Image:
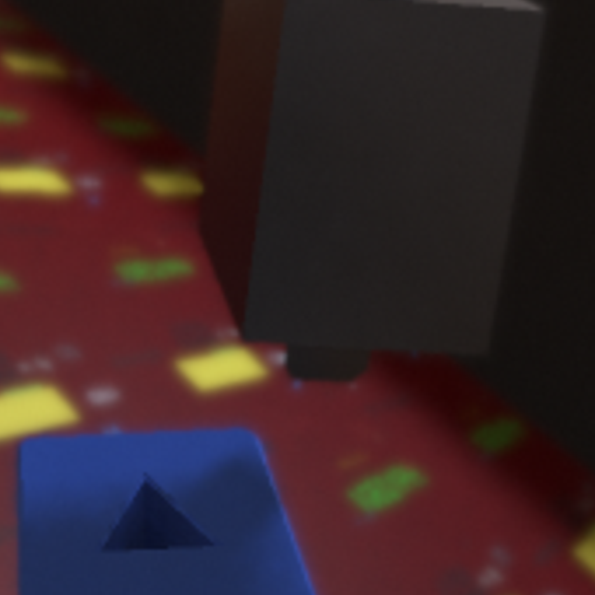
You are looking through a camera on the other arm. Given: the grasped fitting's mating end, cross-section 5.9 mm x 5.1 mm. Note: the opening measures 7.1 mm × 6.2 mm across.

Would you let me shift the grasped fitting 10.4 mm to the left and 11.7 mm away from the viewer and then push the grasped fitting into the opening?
Not yet. That move goes the wrong way. Swing the grasped fitting's back end 6° to the left, pivoting on its leading end. Shift the grasped fitting 10.4 mm to the left and 11.7 mm toward the viewer. Then push it straight in.
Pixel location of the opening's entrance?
[153, 521]
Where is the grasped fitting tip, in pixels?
[316, 371]
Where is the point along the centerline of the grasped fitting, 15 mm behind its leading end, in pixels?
[344, 169]
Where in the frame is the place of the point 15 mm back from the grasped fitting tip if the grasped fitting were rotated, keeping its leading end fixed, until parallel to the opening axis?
[321, 169]
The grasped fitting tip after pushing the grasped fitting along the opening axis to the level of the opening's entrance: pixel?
[314, 419]
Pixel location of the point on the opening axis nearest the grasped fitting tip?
[153, 467]
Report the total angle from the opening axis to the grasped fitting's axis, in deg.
6
